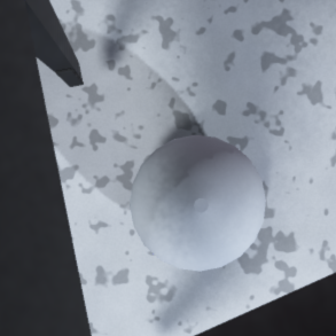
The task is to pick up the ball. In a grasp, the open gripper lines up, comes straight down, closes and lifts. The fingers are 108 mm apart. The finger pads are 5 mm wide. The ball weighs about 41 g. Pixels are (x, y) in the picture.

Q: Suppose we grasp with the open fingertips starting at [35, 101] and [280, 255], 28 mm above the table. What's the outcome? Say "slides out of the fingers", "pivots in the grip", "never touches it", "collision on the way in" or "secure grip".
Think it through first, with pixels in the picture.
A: Way in: clear.
The fingers overlap it by 23 mm from their tips.
Width at the pads: 50 mm
Once gripped, the pads press on it about 10° from head-on.
Weight: about 41 g
Center of mass: [197, 202], 1 mm horizontally from the middle of where it's gripped
The pads can hold that.
Answer: secure grip
